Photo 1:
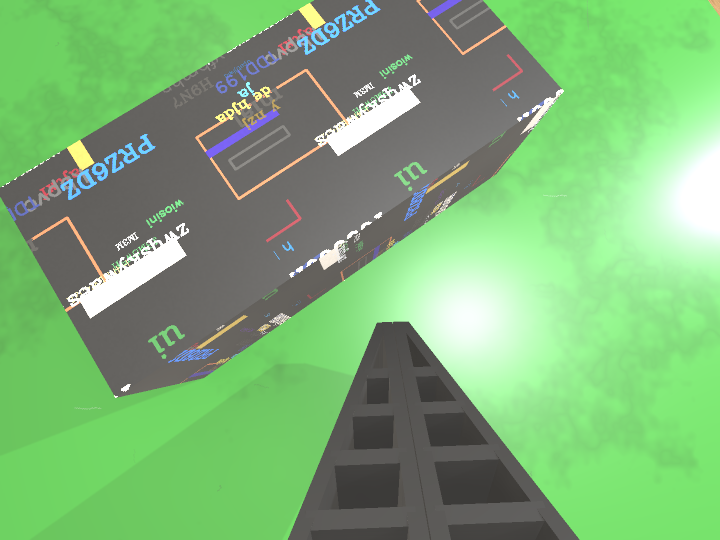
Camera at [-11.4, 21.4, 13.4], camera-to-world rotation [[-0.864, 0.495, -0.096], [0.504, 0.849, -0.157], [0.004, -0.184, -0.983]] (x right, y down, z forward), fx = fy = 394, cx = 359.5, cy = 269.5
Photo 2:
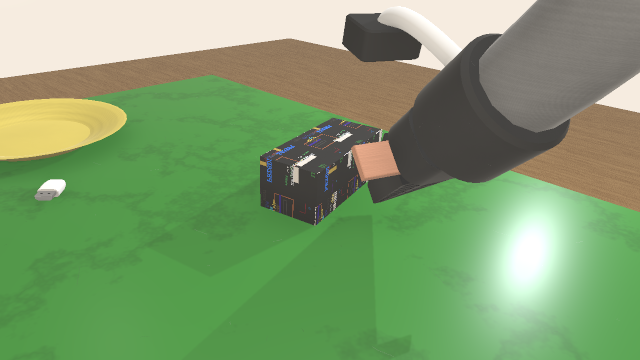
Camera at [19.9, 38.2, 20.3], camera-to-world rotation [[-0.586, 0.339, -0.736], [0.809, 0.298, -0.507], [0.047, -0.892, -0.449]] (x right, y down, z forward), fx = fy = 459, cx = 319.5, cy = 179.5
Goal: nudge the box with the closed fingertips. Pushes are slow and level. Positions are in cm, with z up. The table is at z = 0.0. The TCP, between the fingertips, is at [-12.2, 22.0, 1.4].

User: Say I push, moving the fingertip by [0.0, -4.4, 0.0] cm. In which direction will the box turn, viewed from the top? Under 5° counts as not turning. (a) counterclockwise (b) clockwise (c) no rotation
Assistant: c
